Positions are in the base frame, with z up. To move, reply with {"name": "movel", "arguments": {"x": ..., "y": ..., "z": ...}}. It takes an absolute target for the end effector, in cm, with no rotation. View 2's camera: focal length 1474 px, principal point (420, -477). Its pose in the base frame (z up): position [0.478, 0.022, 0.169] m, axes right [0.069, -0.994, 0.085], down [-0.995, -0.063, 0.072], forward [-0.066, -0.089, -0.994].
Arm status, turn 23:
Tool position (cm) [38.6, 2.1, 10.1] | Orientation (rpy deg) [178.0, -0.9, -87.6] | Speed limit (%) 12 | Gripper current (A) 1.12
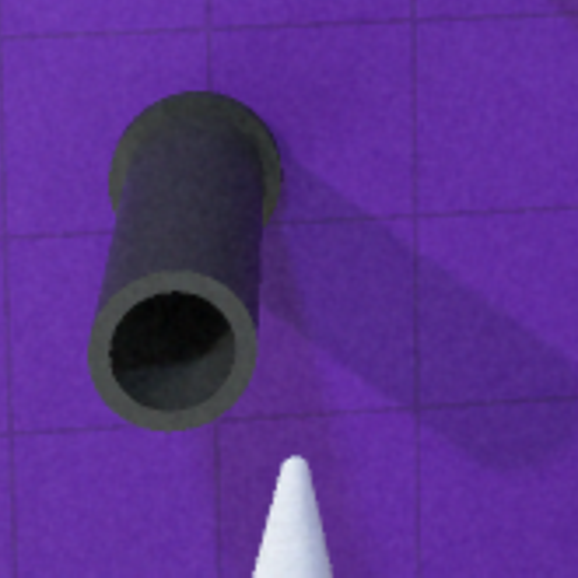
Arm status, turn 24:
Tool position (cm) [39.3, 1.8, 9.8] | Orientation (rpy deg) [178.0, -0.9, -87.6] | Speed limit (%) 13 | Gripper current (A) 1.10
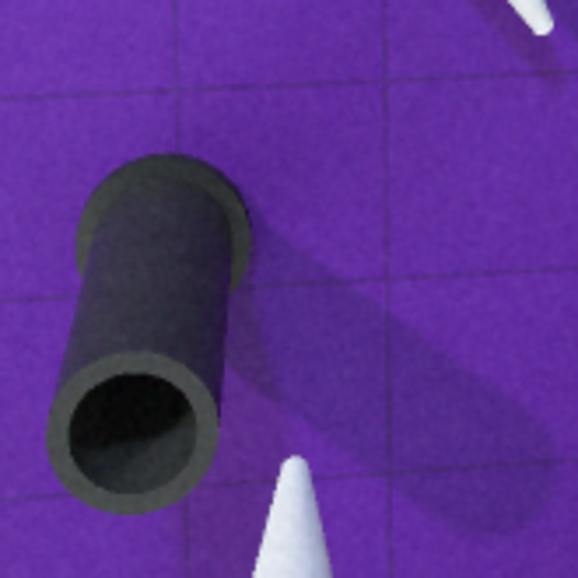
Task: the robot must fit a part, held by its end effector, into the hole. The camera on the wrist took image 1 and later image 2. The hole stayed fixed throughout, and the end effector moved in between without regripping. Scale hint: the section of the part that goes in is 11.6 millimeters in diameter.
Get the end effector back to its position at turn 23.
{"name": "movel", "arguments": {"x": 38.6, "y": 2.1, "z": 10.1}}
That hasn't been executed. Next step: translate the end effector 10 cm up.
{"name": "movel", "arguments": {"x": 39.3, "y": 1.8, "z": 19.8}}
